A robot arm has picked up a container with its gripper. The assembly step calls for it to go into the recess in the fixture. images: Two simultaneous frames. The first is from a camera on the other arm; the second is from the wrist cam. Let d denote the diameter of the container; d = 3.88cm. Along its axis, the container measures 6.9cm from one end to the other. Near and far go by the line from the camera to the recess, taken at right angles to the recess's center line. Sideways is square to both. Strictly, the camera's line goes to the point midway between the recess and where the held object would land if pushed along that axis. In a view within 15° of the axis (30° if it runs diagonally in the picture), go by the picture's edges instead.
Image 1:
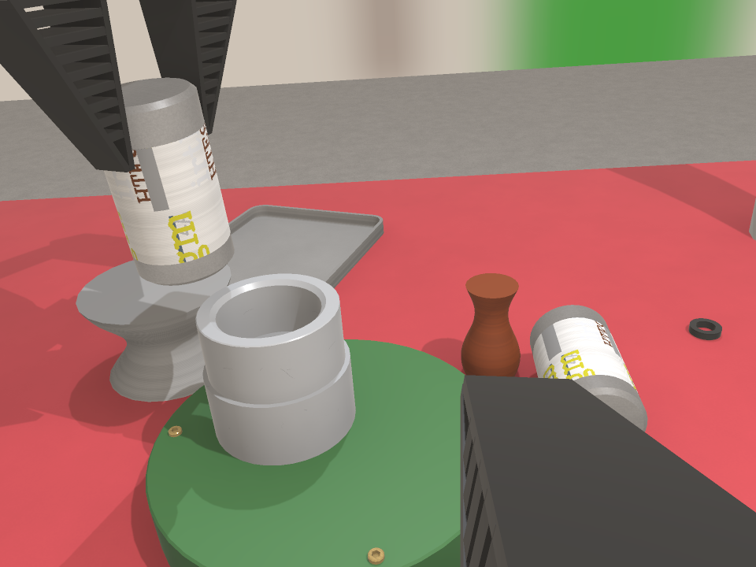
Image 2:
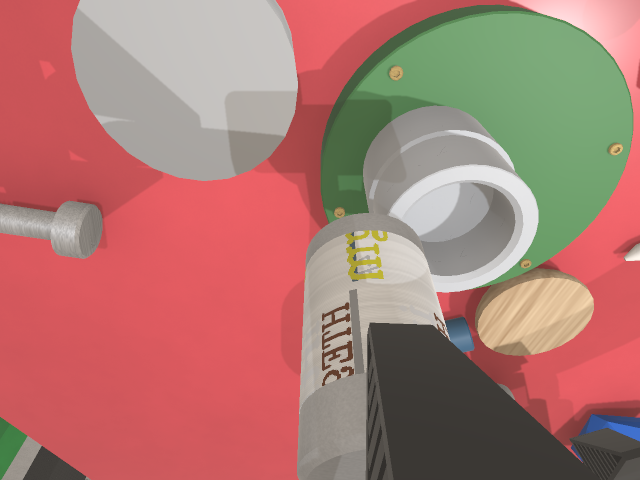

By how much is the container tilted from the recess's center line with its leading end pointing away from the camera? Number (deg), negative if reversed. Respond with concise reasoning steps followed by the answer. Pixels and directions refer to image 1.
If it were straight, the container would be seen about 66° from end-on
It's seen about 62° from end-on
Its rear end leans 66 - 62 = 4° toward the camera, so its leading end points away from the camera
Answer: 4
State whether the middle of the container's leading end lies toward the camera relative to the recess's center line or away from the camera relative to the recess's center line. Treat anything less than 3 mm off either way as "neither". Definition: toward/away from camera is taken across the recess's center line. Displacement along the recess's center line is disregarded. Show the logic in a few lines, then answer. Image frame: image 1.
Image 1: leading end at [187, 262], recess at [268, 306]
Image 2: leading end at [363, 256], recess at [458, 236]
Let g be the gap along the axis, d the offset away from image 1's camera, and s the offset to the right in image 1
s ≈ -27.6 mm
In image 1 it looks 22.9 mm out along the axis: 0.87 g + 0.49 d + 0.03 s = 22.9
In image 2 it looks -6.2 mm out along the axis: 0.63 g - 0.77 d - 0.09 s = -6.2
Solving: g = 14.3 mm, d = 23.0 mm
Answer: Away
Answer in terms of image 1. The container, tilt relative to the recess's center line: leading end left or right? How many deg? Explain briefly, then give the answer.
Leading end at [187, 262]
50 mm back along its center line: [154, 144]
If it were straight, that would be at [160, 141]
The difference has a component of 6.2 px left
At about 2.84 px/mm, that's 6.2 / 2.84 = 2.2 mm
Its rear end leans asin(2.2 / 50) = 3° that way, so its leading end points right
Answer: 3° right
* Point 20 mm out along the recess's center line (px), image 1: [260, 261]
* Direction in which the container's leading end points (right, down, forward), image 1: [0.09, 0.84, 0.53]
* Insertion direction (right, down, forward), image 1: [0.06, 0.88, 0.47]
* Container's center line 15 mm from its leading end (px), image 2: [367, 288]
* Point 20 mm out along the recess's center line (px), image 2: [474, 271]
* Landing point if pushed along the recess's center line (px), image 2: [360, 231]
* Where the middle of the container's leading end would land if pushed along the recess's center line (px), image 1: [194, 293]
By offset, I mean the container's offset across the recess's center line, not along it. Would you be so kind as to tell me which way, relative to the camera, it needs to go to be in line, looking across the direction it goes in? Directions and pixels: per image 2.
Away from the camera
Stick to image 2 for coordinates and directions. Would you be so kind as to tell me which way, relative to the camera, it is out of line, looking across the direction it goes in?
Toward the camera
